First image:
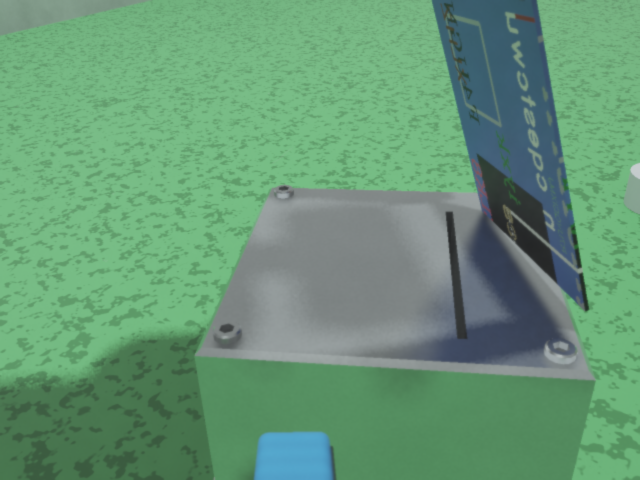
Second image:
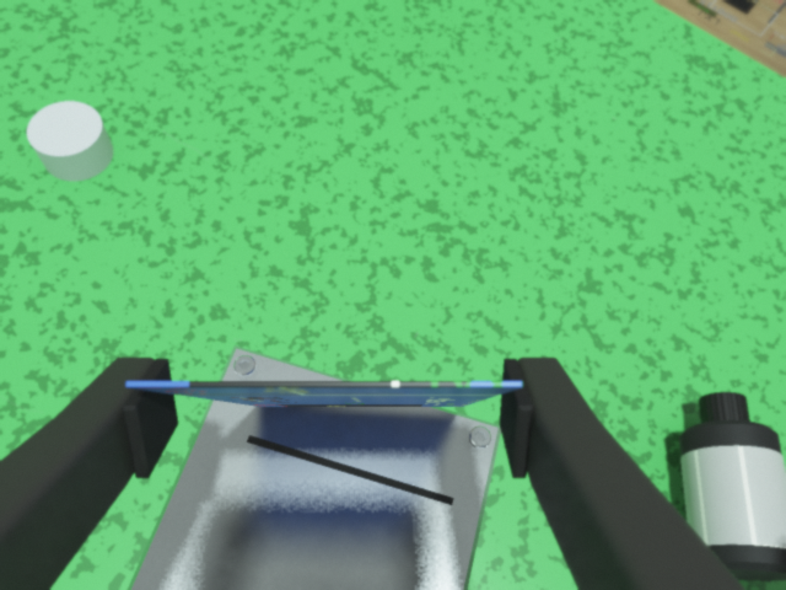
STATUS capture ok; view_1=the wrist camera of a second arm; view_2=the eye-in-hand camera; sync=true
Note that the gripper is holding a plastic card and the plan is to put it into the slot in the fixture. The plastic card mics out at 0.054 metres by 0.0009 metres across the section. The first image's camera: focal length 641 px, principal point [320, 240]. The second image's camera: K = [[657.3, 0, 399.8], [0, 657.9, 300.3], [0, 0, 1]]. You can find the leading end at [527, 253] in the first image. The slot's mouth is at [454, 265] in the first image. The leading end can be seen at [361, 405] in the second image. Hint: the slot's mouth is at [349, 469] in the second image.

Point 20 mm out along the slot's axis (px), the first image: [461, 188]
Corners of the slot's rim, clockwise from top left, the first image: [445, 211], [453, 212], [467, 338], [456, 337]
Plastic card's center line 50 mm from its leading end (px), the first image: [482, 43]
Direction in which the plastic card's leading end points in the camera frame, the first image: [0.32, 0.85, 0.43]
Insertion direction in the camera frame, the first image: [0.03, 0.87, 0.50]
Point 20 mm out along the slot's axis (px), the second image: [352, 450]
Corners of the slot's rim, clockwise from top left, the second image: [250, 435], [452, 497], [450, 505], [247, 442]
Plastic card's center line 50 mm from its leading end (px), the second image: [345, 396]
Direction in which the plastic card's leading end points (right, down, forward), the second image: [0.00, 0.19, 0.98]
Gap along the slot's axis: 2.8 mm
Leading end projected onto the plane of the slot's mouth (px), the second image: [360, 408]
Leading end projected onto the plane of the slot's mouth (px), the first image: [525, 263]
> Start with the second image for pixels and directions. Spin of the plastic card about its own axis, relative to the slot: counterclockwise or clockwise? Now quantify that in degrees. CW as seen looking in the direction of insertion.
Counterclockwise, 17°
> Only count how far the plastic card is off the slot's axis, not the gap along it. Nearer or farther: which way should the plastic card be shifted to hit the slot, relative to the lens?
Nearer
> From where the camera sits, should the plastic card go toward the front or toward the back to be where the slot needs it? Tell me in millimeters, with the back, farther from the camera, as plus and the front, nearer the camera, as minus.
-16.6 mm
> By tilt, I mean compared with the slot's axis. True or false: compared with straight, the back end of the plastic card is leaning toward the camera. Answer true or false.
true
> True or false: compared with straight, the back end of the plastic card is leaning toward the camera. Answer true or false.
true
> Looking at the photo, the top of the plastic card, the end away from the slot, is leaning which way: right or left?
left
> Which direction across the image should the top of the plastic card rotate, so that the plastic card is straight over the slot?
Right
